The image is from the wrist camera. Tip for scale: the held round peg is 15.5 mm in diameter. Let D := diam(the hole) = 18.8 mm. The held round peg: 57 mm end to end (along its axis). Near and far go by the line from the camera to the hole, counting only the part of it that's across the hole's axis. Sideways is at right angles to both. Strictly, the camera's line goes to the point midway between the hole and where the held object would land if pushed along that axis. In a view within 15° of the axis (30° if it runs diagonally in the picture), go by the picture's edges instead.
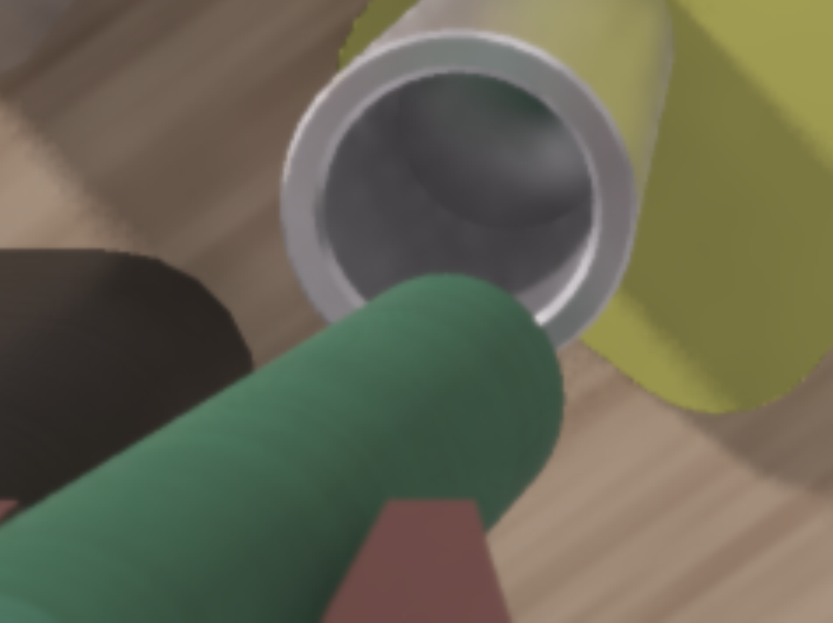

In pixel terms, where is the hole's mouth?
(457, 208)

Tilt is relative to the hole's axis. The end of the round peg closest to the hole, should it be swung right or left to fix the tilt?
It should be swung left.

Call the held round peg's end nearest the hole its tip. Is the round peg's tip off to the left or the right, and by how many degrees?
The right, 11°

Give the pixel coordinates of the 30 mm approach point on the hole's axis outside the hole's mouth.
(370, 357)

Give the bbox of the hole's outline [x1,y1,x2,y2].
[322, 73, 593, 341]

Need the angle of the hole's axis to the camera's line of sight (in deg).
17°

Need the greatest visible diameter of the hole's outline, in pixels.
271 px

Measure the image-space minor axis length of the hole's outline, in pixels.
266 px

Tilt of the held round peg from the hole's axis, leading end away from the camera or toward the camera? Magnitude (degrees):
Away, 1°

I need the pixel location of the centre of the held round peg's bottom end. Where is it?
(453, 390)

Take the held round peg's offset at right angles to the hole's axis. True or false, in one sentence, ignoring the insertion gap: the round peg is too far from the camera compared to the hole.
True, it is too far from the camera.

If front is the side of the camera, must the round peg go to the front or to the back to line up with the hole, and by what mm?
To the front, 8.3 mm.

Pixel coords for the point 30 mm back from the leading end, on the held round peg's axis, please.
(263, 551)

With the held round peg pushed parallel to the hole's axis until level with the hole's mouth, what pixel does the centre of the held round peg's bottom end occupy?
(472, 346)

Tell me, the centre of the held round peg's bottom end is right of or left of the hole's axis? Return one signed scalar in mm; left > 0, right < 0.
-5.2

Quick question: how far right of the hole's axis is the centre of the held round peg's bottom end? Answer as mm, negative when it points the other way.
5.2
